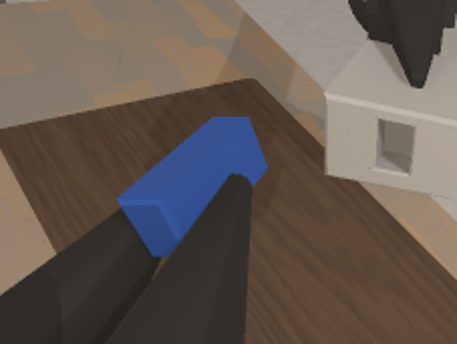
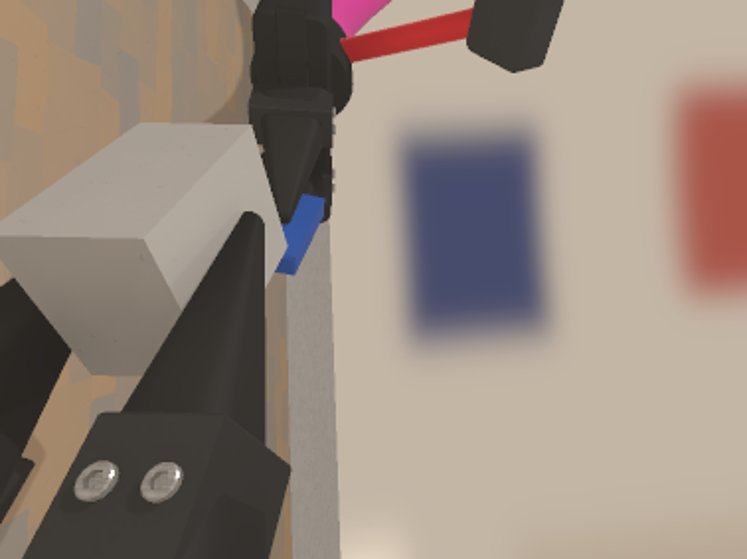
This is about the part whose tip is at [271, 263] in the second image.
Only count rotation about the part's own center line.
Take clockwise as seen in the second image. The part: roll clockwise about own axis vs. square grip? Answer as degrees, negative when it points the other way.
3

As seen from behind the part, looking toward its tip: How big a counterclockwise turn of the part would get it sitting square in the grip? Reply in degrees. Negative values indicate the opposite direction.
-3

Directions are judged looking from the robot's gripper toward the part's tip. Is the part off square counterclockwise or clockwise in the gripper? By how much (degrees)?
Counterclockwise, 3 degrees
